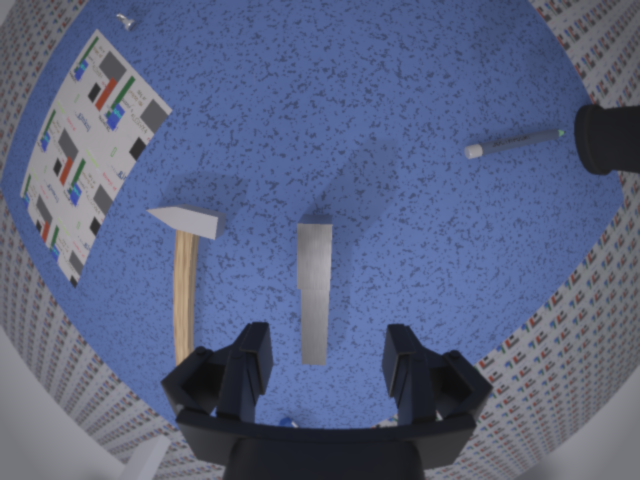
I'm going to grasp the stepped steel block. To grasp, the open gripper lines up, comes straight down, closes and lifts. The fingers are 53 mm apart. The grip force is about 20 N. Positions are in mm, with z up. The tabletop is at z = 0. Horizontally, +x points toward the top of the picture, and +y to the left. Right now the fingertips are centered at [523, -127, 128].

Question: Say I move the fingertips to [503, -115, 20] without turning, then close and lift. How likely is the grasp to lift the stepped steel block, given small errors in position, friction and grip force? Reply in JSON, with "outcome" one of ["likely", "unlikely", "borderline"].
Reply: {"outcome": "borderline"}

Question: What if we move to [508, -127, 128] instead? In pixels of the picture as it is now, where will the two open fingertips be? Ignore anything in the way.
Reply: [274, 367] and [380, 369]

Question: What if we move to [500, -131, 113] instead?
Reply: [286, 360] and [380, 361]
